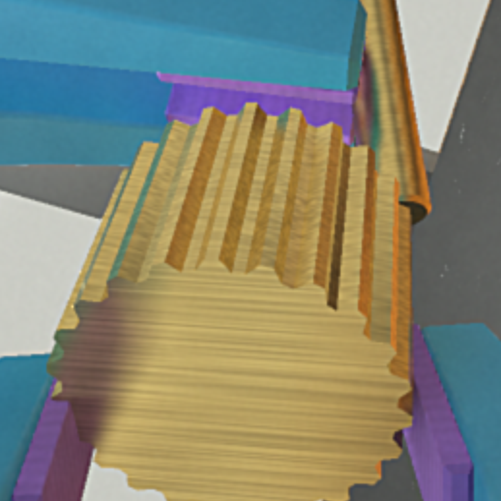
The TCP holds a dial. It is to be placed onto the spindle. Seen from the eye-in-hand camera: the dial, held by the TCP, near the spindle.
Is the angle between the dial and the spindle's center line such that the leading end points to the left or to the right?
Right
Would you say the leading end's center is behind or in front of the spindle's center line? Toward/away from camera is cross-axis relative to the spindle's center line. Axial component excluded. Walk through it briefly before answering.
Leading end at (260, 233), spindle at (399, 215)
Gap along the axis ≈ 6.5 mm
Pushed straight on, it lands at (256, 176)
Its miss has a component of 54.1 px toward the viewer
Scale that way ≈ 4.79 px/mm
Offset = 54.1 / 4.79 = 11.3 mm
Answer: In front
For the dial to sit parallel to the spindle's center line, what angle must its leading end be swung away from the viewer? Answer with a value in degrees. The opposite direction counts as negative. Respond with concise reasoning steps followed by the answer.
If it were straight, the dial would be seen about 62° from end-on
It's seen about 38° from end-on
Its rear end leans 62 - 38 = 24° toward the viewer, so its leading end points away from the viewer
Answer: -24
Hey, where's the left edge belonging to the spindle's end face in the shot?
(370, 218)
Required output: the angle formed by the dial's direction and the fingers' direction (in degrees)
19
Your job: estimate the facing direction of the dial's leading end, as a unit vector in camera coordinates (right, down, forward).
[0.12, -0.58, 0.81]
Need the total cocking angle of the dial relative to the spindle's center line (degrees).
26
